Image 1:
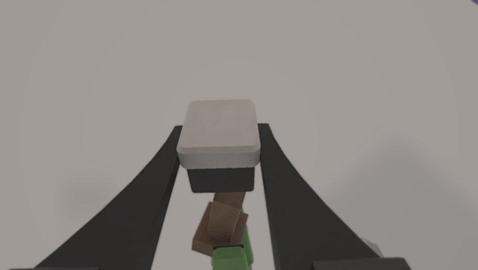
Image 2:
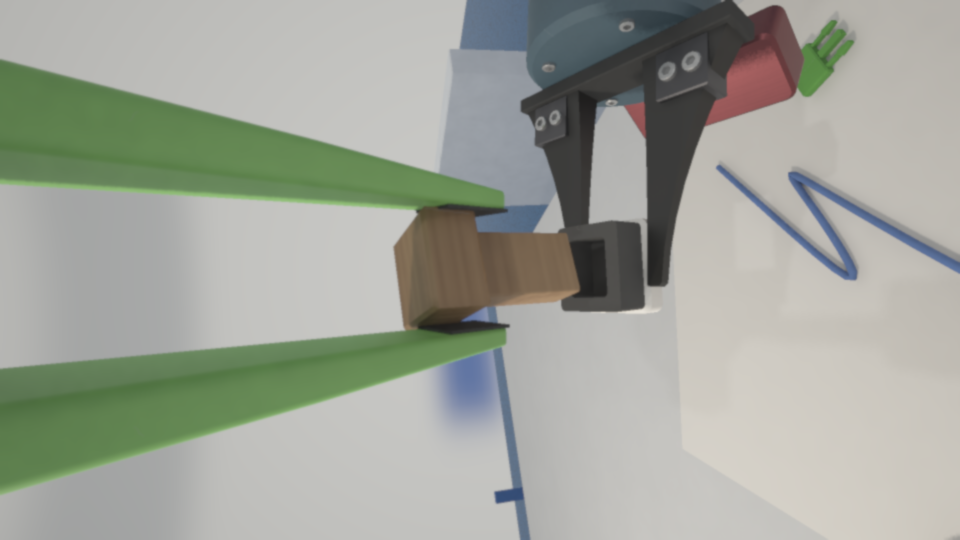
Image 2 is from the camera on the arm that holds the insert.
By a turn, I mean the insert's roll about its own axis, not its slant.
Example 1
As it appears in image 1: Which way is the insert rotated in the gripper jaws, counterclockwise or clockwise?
clockwise

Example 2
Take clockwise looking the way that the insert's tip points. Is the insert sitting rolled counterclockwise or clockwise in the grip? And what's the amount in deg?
18.4° counterclockwise
